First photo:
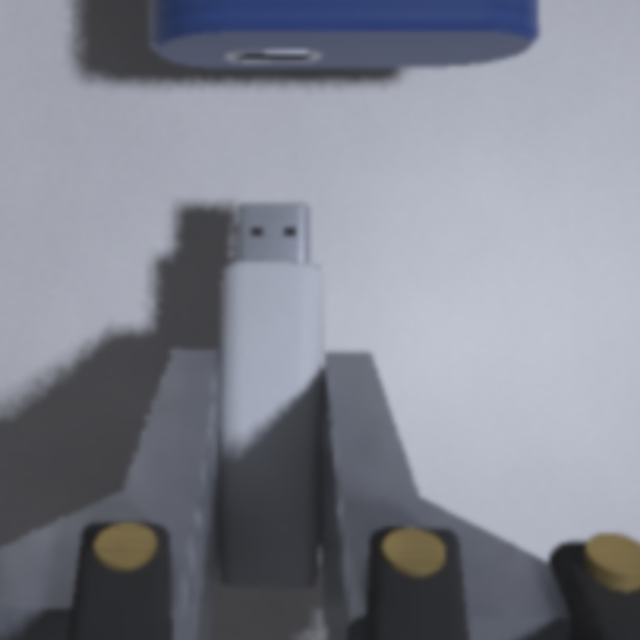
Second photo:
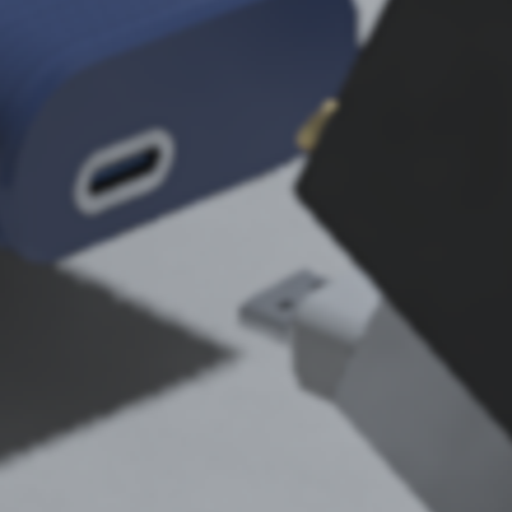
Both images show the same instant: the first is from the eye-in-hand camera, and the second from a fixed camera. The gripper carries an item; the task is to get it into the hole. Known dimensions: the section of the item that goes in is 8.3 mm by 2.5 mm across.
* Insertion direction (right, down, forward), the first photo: [-0.02, -1.00, 0.07]
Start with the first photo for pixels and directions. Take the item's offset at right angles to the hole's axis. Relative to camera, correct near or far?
Near
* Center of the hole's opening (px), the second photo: (124, 171)
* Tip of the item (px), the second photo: (272, 297)
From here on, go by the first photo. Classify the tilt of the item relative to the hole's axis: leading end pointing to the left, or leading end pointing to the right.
Right
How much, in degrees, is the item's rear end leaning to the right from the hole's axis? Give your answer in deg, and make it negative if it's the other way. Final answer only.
-2
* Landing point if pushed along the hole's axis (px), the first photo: (271, 65)
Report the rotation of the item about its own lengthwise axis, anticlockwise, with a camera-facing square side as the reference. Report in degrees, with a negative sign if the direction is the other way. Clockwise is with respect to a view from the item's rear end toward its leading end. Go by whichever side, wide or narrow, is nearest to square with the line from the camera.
2
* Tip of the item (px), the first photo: (274, 204)
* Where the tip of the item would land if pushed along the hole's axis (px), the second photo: (120, 223)
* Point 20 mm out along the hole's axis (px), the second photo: (316, 264)
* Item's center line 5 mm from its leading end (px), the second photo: (319, 317)
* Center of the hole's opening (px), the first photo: (273, 56)
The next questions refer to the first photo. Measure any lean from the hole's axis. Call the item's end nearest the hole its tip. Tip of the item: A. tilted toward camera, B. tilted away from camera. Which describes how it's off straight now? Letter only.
B
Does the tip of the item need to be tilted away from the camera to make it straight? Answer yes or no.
no
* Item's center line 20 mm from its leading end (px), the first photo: (271, 383)
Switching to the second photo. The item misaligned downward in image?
Yes
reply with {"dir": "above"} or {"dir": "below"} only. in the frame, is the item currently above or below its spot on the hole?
{"dir": "below"}
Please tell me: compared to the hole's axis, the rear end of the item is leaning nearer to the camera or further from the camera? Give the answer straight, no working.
Nearer
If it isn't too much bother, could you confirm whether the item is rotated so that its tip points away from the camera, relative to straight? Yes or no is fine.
Yes
